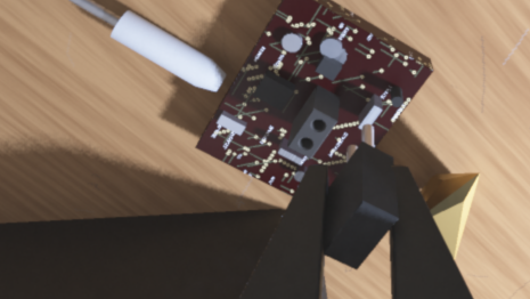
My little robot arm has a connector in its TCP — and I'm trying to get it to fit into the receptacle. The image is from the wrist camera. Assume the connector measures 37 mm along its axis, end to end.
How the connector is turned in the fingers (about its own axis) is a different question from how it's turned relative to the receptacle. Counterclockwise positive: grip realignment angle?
+31°
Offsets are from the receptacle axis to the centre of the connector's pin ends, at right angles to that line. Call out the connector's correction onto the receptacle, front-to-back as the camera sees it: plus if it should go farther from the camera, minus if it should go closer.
+12.9 mm
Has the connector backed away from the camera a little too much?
No
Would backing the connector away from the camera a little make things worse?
No
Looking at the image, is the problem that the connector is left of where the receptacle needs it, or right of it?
It's right of it.
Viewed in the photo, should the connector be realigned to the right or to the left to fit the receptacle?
Left
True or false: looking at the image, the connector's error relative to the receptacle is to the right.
True
